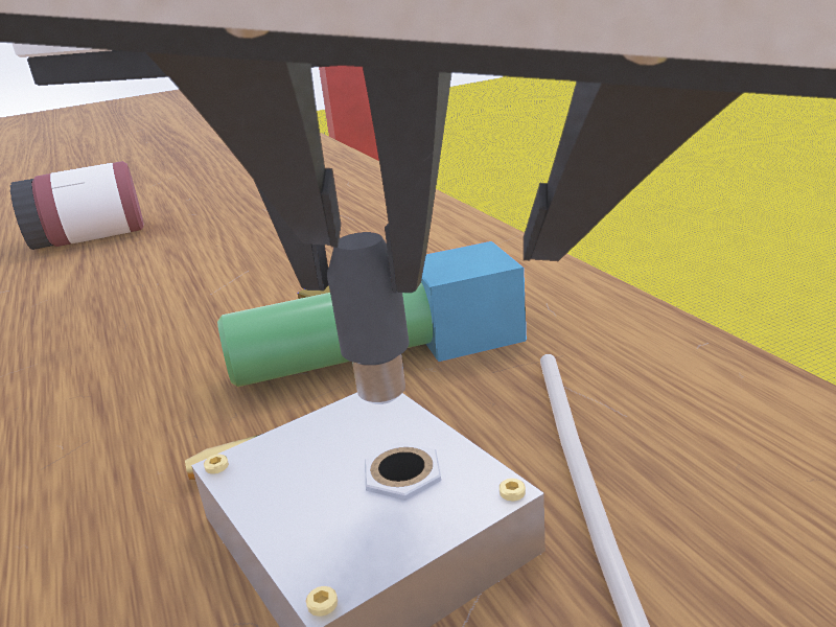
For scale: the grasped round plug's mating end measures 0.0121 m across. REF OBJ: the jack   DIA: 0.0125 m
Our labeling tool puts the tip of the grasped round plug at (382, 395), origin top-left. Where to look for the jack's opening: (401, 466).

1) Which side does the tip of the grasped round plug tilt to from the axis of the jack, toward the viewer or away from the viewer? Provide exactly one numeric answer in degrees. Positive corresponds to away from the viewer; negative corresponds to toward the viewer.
-0.1

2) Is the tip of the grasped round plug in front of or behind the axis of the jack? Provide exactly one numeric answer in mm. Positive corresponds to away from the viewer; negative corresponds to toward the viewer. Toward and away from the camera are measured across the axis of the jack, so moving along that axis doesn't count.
-1.4

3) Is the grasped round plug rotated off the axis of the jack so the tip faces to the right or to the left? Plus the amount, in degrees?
Right, 0.8°
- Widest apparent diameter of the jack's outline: 47 px
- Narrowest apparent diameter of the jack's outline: 29 px
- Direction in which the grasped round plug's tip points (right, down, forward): [0.11, 0.89, 0.44]
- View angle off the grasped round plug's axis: 58.1°
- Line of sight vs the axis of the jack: 52.4°
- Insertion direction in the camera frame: [0.10, 0.89, 0.44]
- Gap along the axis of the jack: 23.8 mm
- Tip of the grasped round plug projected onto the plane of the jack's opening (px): (393, 471)
